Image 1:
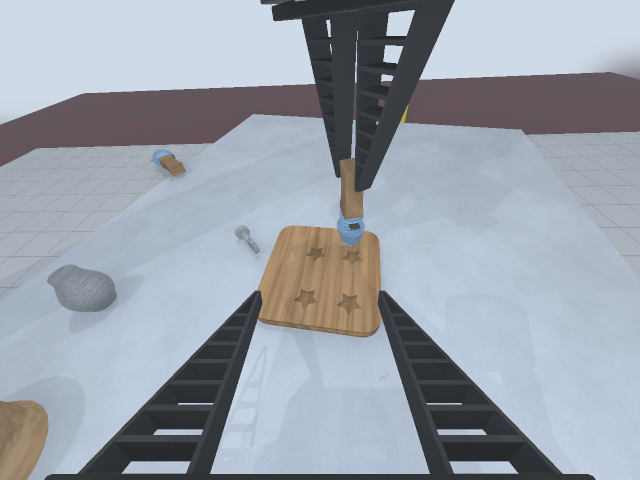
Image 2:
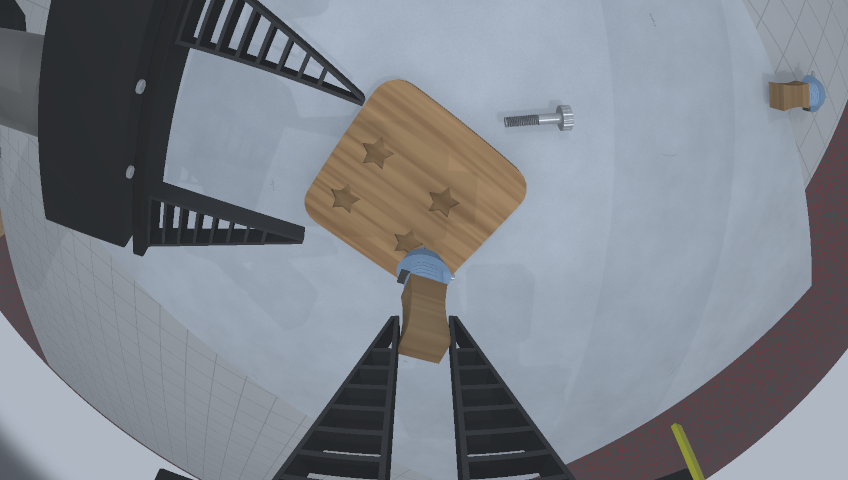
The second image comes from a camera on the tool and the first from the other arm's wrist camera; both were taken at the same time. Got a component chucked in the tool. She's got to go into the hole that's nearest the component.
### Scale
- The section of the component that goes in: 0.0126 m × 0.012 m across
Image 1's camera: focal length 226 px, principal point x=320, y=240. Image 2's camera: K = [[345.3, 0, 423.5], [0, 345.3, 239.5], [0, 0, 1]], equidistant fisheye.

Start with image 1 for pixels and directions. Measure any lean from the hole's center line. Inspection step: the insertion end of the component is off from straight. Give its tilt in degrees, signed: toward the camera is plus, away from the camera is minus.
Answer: 3°

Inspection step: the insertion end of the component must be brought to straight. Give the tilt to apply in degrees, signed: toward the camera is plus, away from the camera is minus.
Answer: -3°

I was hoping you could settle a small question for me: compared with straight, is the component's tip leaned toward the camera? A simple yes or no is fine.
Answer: Yes

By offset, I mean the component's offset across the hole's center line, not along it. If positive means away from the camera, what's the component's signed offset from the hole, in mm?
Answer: +8.9 mm

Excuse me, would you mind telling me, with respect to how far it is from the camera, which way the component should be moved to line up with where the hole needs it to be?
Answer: Nearer the camera

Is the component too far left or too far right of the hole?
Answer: left

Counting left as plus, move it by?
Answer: -2.8 mm

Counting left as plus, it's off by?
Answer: 2.8 mm

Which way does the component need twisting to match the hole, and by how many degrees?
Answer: Clockwise, 17°

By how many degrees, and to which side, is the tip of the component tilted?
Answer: 2° to the right

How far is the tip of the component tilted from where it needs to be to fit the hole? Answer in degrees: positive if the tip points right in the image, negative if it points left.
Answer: +2°

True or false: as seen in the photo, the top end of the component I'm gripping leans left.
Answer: True
